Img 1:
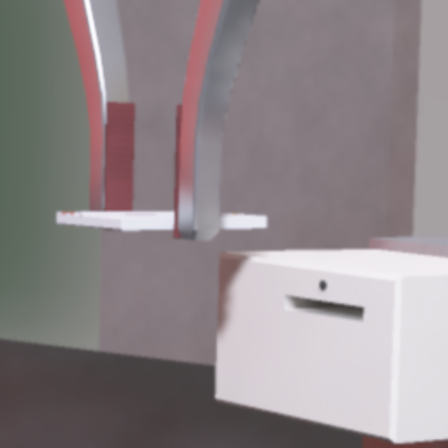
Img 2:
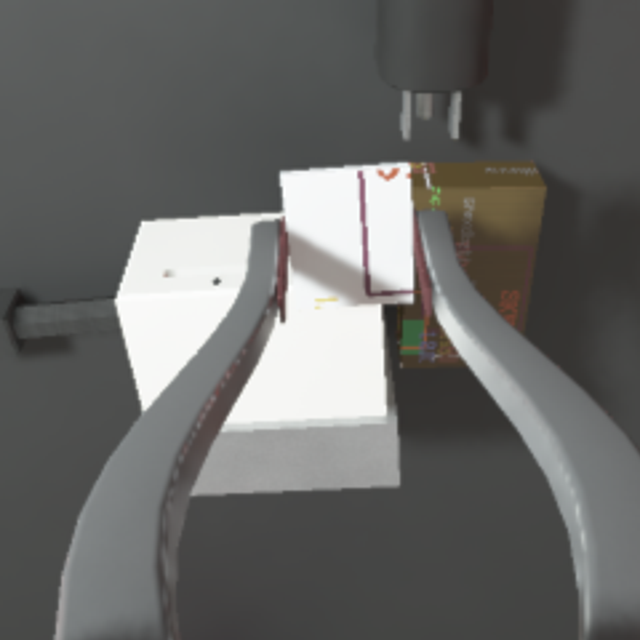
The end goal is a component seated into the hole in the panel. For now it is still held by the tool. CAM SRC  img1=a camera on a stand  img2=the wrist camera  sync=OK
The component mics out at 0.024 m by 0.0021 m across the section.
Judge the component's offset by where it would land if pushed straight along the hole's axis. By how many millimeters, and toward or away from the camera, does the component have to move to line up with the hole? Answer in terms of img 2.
17.8 mm away from the camera.
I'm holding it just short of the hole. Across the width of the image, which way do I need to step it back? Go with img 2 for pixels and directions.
To the left.
